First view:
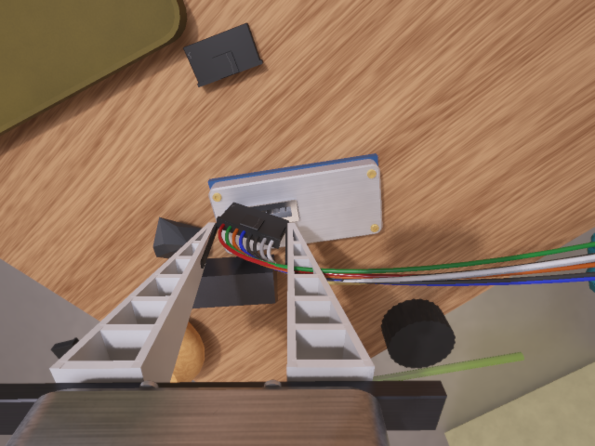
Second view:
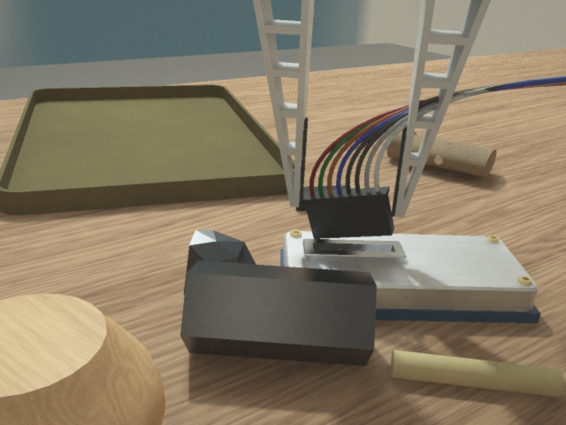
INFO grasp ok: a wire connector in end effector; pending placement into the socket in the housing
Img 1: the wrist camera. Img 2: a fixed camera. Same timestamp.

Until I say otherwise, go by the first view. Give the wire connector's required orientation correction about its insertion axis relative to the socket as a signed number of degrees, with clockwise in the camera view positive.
-21°
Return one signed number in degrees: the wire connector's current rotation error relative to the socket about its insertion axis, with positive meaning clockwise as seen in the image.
21
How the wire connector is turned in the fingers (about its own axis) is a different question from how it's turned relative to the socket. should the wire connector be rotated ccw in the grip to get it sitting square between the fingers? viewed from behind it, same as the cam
yes
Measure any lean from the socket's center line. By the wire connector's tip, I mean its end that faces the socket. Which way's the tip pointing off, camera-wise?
Toward the camera.
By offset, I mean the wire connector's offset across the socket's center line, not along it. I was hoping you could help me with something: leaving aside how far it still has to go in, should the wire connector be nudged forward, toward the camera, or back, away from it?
back
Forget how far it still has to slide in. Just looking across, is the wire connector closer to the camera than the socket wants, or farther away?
closer
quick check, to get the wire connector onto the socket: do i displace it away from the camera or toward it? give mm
away from the camera, 2.8 mm
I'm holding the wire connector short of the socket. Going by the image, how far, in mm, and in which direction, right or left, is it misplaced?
1.3 mm, left
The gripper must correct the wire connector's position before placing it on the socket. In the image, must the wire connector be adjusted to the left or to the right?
To the right
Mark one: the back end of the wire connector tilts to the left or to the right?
left
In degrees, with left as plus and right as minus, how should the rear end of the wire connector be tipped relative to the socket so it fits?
-15°
